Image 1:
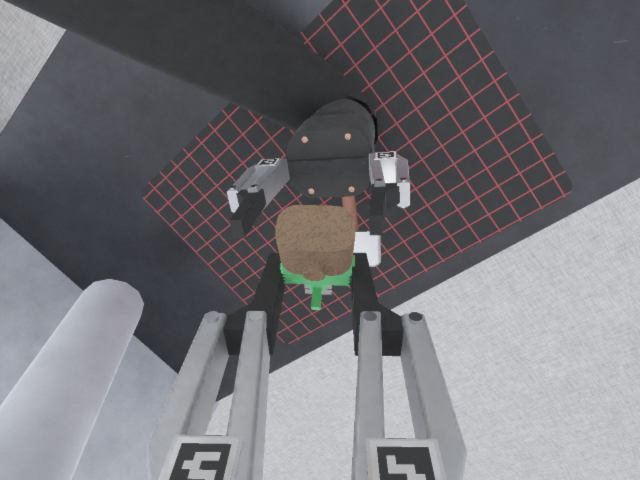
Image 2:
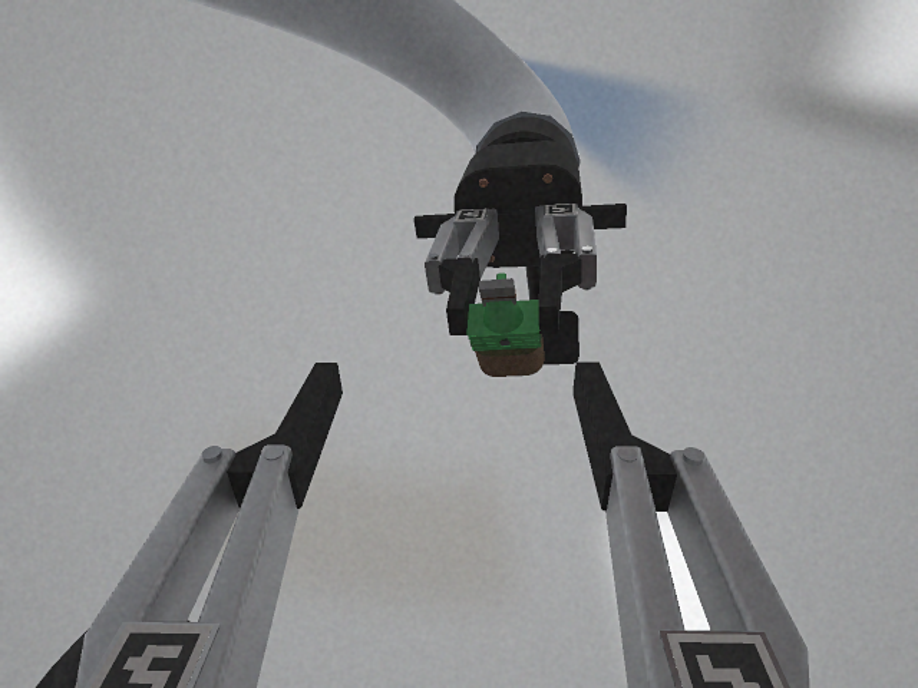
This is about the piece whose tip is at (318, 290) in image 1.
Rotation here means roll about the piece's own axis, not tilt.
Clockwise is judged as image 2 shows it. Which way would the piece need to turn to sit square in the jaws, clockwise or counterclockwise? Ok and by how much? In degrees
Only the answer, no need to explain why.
2° clockwise
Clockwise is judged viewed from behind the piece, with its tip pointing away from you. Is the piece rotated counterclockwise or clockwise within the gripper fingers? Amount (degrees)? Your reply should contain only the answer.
2° clockwise
